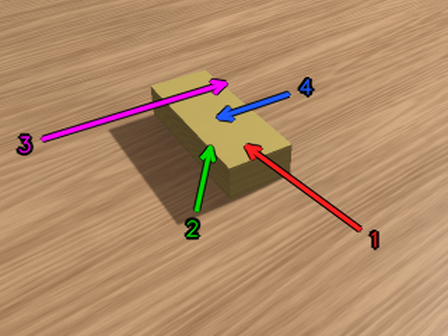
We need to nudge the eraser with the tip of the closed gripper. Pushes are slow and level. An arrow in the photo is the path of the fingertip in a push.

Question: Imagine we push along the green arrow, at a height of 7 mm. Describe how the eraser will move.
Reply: It slides, and turns counterclockwise by about 15° (seen from above).
